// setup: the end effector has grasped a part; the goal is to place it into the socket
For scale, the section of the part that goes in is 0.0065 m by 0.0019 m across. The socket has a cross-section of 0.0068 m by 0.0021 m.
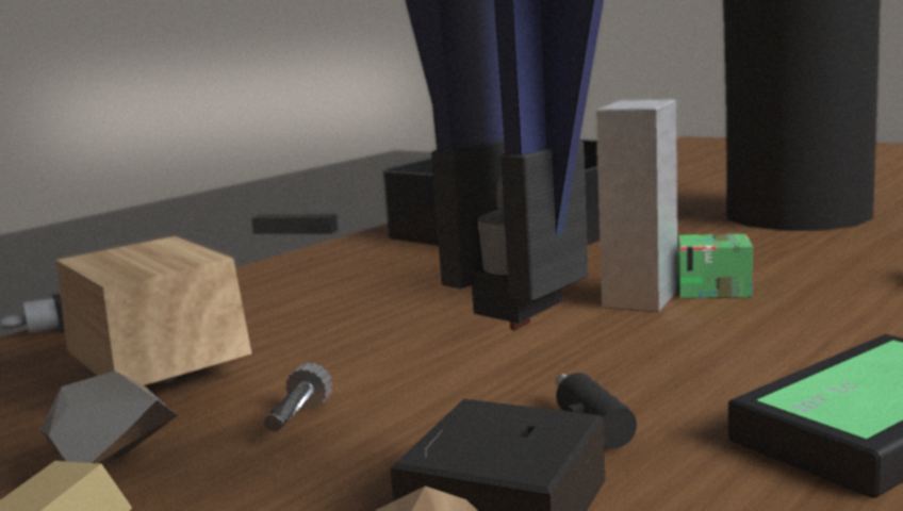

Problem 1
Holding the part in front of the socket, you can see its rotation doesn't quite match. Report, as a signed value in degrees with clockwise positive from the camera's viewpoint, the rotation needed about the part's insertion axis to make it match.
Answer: -16.2 degrees

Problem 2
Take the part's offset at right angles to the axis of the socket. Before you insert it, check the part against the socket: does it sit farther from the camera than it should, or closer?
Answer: Closer

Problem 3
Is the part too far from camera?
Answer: No
